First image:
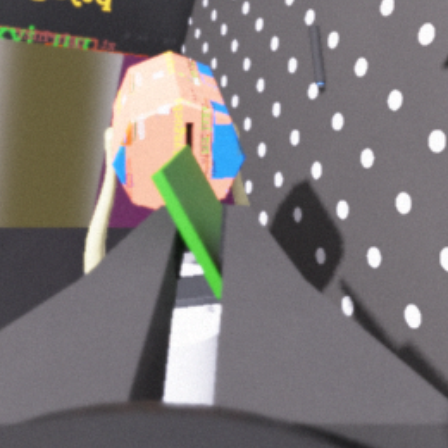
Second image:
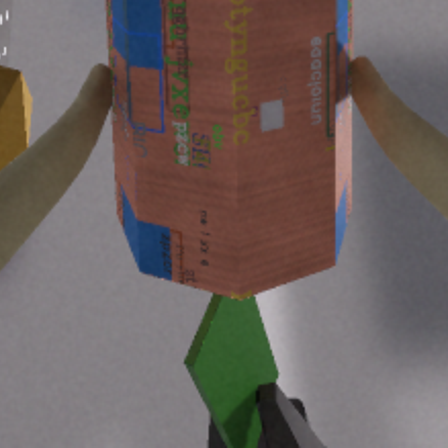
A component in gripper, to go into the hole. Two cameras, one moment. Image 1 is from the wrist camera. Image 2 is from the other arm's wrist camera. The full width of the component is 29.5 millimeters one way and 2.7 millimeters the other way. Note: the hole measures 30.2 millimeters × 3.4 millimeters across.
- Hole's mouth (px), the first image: [189, 155]
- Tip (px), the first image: [204, 181]
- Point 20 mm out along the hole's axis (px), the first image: [195, 180]
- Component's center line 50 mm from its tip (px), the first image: [197, 207]
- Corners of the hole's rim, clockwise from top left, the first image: [185, 122], [194, 122], [192, 185], [184, 186]
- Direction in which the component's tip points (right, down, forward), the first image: [-0.03, -0.02, 1.00]
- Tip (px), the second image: [214, 302]
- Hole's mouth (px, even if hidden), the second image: [219, 207]
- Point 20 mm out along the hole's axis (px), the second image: [221, 282]
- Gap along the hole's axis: 31 mm
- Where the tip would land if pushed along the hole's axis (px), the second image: [210, 194]
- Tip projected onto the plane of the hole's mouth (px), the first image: [194, 142]

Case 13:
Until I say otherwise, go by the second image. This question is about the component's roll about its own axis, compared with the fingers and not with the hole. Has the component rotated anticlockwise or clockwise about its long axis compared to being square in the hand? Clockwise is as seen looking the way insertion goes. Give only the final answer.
Anticlockwise

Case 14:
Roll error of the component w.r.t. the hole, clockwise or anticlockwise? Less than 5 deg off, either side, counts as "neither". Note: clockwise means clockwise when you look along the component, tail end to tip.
Anticlockwise

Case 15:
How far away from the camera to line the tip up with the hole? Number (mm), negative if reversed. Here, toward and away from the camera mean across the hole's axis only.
-6

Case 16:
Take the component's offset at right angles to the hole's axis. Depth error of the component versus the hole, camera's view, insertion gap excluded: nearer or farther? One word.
farther

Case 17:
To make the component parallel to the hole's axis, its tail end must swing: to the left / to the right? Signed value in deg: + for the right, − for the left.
-10

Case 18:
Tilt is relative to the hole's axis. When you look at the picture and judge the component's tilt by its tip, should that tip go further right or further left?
The tip should go further right.

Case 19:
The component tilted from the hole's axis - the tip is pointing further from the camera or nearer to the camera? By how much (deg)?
Nearer, 24 deg

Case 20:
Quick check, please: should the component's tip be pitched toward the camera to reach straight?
No

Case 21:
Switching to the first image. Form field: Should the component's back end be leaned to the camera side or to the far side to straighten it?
The back end should be leaned 26° to the far side.

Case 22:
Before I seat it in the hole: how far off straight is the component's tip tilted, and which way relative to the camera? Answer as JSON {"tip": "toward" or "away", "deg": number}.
{"tip": "away", "deg": 26}
